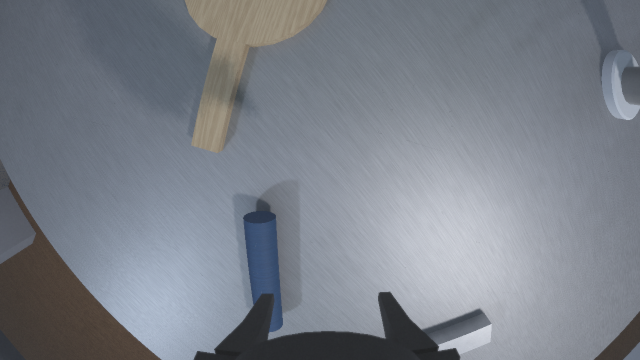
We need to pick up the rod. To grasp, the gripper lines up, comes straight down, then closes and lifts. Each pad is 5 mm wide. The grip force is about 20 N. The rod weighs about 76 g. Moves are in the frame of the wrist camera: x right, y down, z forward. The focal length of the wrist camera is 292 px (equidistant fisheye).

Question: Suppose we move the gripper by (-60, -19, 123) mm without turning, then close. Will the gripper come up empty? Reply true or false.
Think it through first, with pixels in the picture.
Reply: Open fingertips: (230, 223) and (285, 223)
Their height above the table: 10 mm
Way in: clear.
The fingers overlap it by 19 mm from their tips.
Width at the pads: 28 mm
Once gripped, the pads press on it head-on.
Weight: about 76 g
Center of mass: (264, 276), 55 mm horizontally from the middle of where it's gripped
The pads can hold that.
Answer: false
